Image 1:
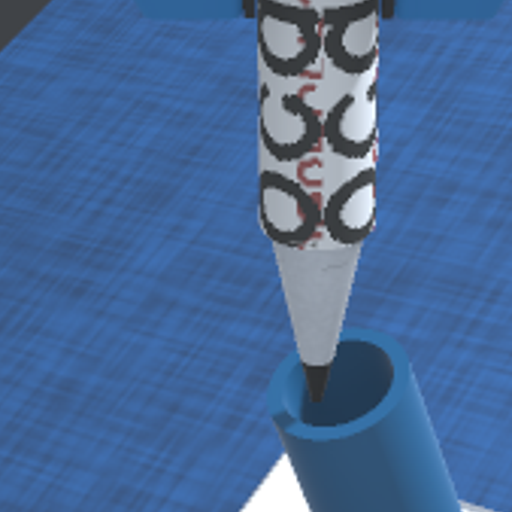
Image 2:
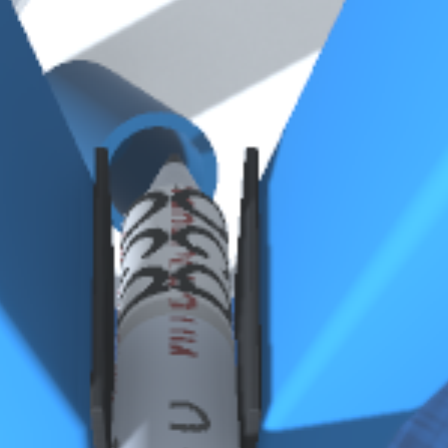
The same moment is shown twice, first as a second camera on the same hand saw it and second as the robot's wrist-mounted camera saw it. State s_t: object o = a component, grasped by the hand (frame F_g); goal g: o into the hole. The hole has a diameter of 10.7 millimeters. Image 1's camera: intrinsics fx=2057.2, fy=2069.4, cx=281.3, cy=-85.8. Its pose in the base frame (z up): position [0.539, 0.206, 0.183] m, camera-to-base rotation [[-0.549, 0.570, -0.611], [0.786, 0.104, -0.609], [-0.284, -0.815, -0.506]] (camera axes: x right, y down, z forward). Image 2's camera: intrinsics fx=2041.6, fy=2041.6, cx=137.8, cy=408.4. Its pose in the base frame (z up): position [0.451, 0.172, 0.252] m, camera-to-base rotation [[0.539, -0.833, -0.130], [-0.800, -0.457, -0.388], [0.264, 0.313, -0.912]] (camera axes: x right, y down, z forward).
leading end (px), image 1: (316, 399)
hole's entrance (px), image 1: (337, 382)
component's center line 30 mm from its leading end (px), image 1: (317, 102)
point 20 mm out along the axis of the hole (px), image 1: (276, 220)
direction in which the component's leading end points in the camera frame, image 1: [0.00, 0.93, 0.36]
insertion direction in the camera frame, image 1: [0.28, 0.81, 0.51]
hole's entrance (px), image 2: (155, 177)
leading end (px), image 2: (174, 158)
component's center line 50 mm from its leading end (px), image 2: (175, 395)
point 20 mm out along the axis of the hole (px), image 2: (212, 221)
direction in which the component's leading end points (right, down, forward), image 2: [0.01, -0.50, 0.87]
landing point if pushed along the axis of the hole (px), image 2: (173, 157)
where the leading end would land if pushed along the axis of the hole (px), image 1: (317, 402)

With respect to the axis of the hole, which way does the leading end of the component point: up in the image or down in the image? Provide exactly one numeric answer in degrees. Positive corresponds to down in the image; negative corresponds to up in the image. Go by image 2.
-11

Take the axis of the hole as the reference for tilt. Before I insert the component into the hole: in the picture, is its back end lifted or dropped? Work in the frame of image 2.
Dropped

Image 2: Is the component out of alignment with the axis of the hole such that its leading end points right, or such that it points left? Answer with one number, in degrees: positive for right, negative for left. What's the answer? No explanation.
16

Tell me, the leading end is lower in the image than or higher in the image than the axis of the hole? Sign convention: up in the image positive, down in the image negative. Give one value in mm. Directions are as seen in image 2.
1.9
